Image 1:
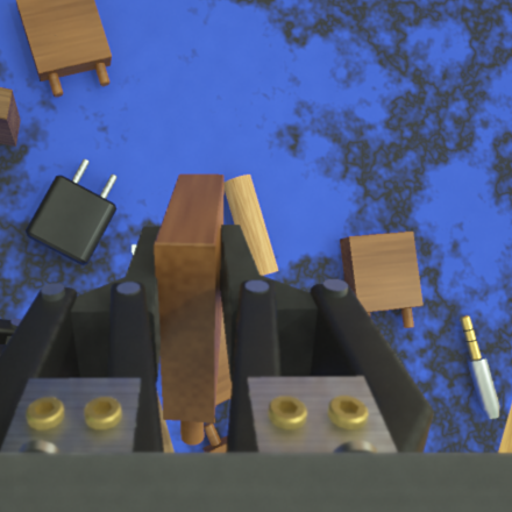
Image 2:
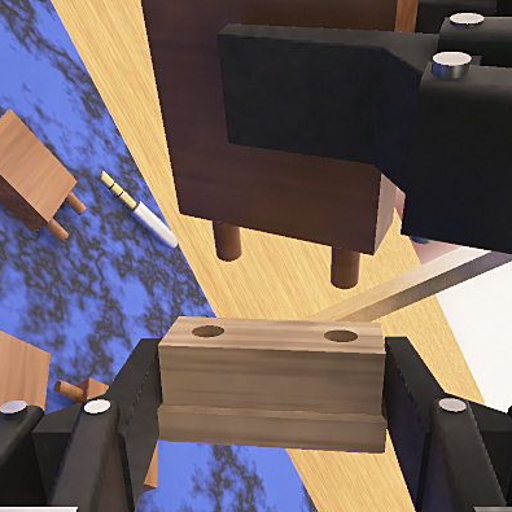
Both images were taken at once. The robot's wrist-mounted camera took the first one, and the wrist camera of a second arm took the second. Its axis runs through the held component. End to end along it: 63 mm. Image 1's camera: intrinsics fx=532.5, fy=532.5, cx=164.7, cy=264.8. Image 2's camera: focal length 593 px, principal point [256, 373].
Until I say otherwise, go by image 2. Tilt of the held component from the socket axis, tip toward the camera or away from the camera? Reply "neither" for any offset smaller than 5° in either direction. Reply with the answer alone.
Away

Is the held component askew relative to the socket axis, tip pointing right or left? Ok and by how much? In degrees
Right, 2°

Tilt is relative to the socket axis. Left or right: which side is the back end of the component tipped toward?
Left

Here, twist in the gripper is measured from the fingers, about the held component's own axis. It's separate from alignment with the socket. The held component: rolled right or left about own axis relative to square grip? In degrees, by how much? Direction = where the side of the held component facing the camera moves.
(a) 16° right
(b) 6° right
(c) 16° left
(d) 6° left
d

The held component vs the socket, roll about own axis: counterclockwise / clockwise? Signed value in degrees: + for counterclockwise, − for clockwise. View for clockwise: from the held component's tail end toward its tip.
-19

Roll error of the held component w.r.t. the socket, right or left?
Left

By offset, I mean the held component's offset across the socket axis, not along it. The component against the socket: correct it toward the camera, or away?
toward the camera
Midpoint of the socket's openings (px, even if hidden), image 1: [138, 419]
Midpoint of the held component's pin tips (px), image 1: [196, 400]
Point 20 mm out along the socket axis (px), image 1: [159, 366]
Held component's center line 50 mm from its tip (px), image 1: [194, 251]
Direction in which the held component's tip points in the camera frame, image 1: [0.04, 0.88, 0.47]
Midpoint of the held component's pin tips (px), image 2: [284, 268]
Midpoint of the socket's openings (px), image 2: [273, 333]
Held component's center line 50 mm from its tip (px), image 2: [275, 39]
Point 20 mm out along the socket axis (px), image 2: [273, 244]
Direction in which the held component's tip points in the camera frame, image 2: [0.07, 0.68, 0.73]
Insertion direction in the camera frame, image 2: [0.01, 0.90, 0.43]
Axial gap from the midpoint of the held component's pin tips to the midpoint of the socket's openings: 10.8 mm
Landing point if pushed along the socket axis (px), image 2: [284, 311]
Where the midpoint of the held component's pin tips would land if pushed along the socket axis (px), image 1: [184, 427]

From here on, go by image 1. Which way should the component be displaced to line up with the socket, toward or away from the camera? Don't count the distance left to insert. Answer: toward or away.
toward

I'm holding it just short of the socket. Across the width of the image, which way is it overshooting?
To the right.

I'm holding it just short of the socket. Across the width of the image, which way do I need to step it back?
To the left.
